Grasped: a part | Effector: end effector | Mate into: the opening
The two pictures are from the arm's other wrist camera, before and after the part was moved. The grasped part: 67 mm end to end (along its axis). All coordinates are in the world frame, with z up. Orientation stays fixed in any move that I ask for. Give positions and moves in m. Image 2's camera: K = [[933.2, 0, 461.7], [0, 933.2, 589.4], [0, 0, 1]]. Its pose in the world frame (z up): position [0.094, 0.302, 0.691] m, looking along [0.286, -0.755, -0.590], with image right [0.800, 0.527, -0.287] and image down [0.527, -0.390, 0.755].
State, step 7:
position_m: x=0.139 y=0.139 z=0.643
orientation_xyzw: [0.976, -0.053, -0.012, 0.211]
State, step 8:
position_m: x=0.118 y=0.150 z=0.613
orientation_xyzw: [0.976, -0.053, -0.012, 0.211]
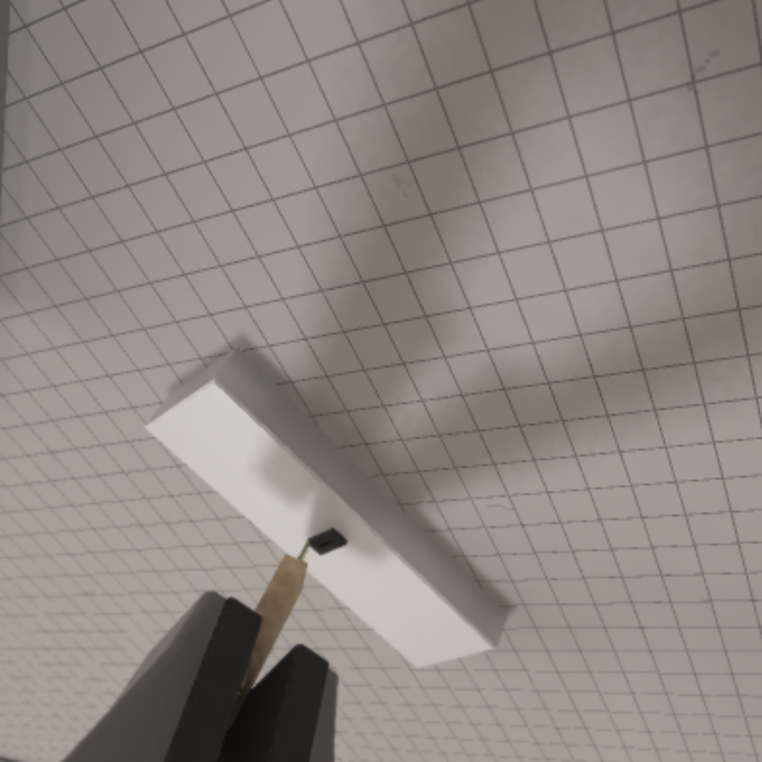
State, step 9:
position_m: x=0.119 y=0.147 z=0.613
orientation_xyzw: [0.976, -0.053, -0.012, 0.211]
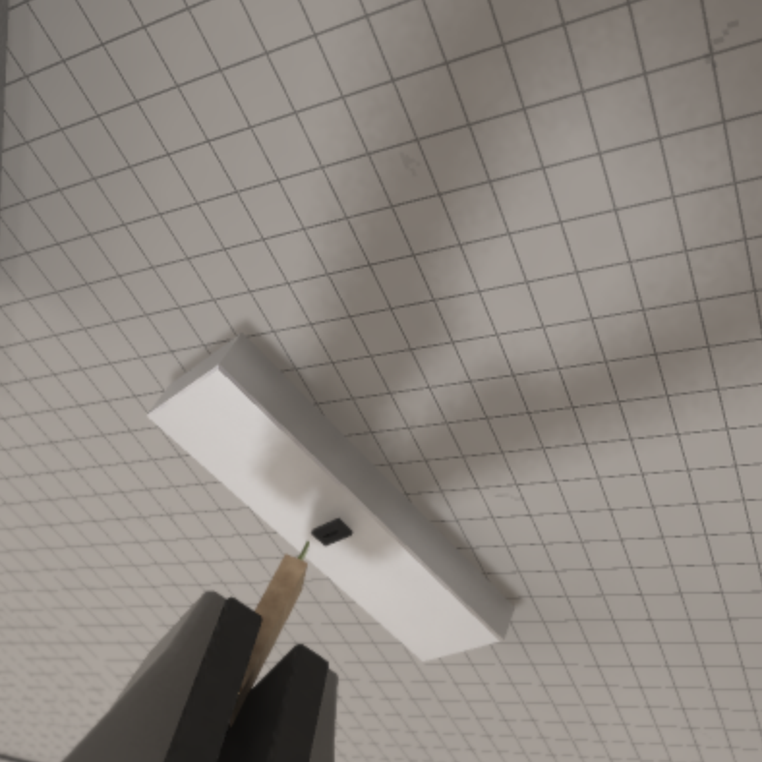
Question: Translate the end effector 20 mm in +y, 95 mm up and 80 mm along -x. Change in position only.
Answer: x=-0.080 y=0.020 z=0.095
